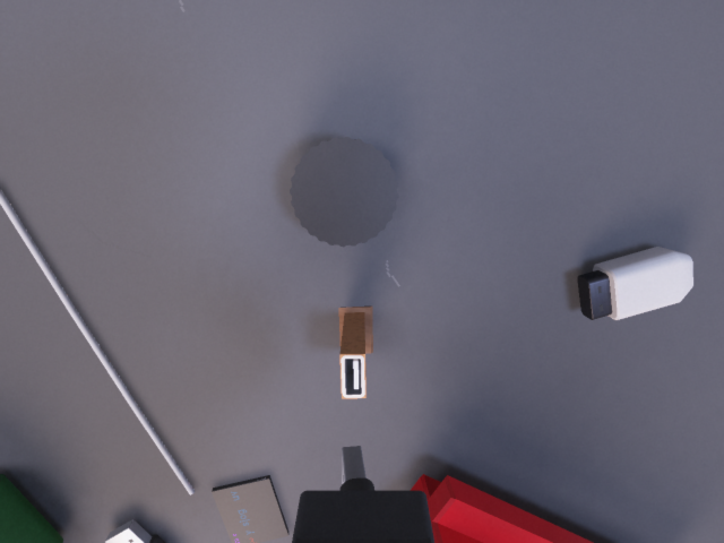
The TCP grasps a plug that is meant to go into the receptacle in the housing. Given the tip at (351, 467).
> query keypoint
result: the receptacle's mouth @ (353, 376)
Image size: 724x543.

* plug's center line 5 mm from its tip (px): (353, 483)
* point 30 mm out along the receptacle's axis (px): (350, 447)
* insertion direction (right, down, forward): [0.00, -0.29, 0.96]
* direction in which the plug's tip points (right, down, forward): [-0.12, -0.28, 0.95]
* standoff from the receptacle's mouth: 30 mm
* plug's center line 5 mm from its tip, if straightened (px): (350, 484)
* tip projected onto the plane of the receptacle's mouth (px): (354, 393)
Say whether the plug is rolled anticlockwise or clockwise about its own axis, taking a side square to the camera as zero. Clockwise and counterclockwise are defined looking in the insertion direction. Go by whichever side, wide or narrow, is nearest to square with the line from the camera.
clockwise
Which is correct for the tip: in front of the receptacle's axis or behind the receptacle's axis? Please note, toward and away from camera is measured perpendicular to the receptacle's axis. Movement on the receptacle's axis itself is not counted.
behind
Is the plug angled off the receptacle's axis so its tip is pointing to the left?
yes
